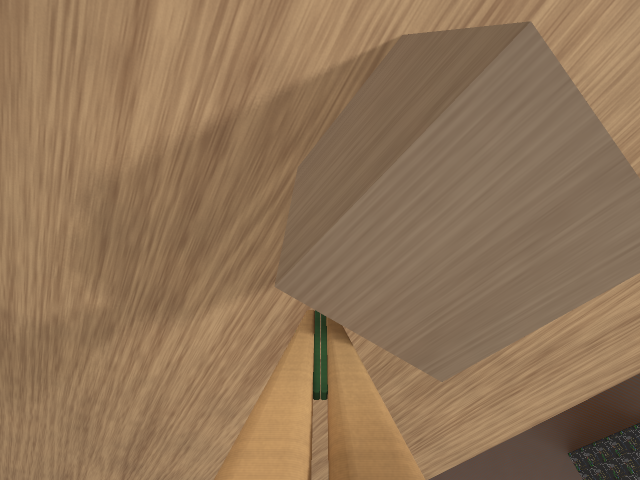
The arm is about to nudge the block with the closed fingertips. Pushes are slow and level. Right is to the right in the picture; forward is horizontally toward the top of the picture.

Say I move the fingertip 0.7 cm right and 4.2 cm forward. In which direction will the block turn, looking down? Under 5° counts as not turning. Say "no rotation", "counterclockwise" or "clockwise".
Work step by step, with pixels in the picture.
The push goes from [320, 313] to [342, 218].
In the picture, it goes mostly up.
The center of mass is at [420, 192]. Projected to the push's height, it's at [436, 216].
The push's line passes left of the center of mass.
Pushing up, left of the center of mass, turns it clockwise.
Answer: clockwise

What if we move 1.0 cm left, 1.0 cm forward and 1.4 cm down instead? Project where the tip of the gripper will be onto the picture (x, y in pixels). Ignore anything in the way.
[296, 271]

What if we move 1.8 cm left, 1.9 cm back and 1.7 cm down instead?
[283, 313]

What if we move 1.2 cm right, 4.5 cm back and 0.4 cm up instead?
[347, 390]

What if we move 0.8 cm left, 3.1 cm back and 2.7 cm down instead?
[305, 315]

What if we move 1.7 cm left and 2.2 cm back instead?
[281, 349]

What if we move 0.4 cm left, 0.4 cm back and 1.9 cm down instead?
[311, 287]

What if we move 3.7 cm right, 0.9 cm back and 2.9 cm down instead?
[396, 281]
